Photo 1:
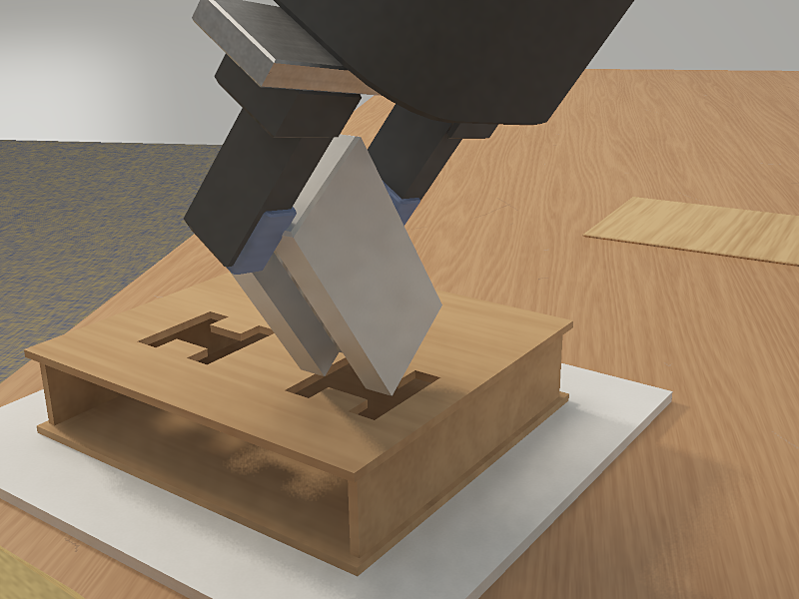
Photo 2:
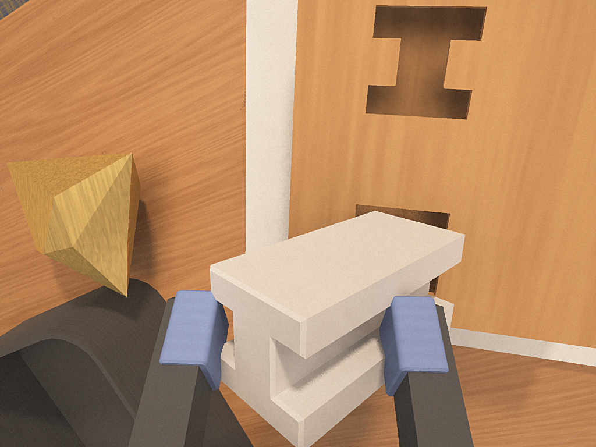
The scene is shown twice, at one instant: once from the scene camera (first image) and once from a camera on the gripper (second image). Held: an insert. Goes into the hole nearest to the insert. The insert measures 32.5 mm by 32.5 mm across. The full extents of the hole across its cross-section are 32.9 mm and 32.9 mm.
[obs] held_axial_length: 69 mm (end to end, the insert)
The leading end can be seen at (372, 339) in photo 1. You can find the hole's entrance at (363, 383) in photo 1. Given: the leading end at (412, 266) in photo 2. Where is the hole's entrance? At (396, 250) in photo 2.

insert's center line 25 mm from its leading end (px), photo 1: (341, 287)
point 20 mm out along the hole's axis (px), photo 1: (361, 321)
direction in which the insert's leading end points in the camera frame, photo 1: [0.32, 0.60, 0.73]
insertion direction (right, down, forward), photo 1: [0.01, 0.94, 0.35]
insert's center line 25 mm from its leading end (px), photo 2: (368, 290)
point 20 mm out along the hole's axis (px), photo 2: (398, 273)
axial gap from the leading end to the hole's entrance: 13 mm
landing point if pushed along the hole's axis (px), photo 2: (409, 252)
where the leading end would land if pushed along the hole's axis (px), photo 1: (373, 378)
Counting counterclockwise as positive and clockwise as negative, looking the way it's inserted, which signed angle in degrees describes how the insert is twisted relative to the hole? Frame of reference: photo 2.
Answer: 2°
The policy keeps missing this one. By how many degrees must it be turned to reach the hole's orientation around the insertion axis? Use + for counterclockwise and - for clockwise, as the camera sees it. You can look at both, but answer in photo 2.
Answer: -2°
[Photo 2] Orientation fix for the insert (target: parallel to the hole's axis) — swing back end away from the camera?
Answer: yes
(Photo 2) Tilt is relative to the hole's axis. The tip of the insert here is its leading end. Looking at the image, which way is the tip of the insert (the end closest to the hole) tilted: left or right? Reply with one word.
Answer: right
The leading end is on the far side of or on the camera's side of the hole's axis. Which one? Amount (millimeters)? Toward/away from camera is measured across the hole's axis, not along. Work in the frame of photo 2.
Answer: 1 mm to the far side
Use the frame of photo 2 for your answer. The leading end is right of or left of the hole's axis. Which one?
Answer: right
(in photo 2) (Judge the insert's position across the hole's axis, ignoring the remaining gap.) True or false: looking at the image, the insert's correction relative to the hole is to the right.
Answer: False
